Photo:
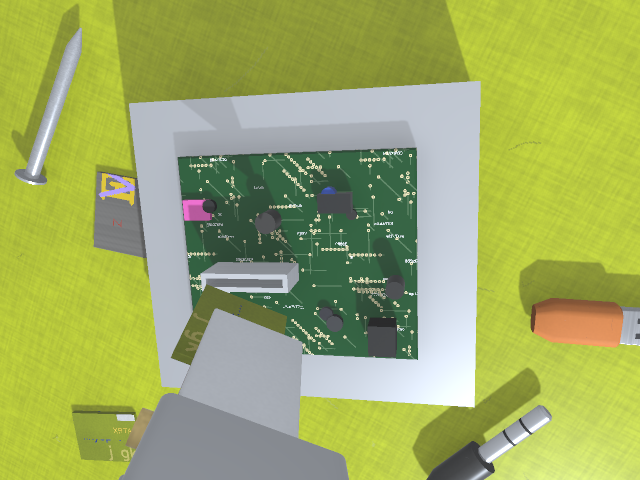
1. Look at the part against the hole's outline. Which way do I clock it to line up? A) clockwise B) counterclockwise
B
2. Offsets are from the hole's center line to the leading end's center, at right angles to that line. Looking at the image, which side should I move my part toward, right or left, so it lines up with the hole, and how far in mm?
Left, 5.2 mm
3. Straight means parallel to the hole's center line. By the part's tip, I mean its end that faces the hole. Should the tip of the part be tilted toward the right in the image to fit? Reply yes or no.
yes
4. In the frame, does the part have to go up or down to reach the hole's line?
It has to go up in the frame.
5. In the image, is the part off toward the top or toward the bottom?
Bottom
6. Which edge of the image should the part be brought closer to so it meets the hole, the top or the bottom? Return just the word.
top
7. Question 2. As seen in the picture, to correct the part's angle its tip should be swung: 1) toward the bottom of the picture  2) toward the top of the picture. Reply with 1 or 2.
1
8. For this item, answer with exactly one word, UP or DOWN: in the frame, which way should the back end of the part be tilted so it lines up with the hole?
UP
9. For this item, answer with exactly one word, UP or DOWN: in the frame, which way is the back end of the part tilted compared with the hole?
DOWN
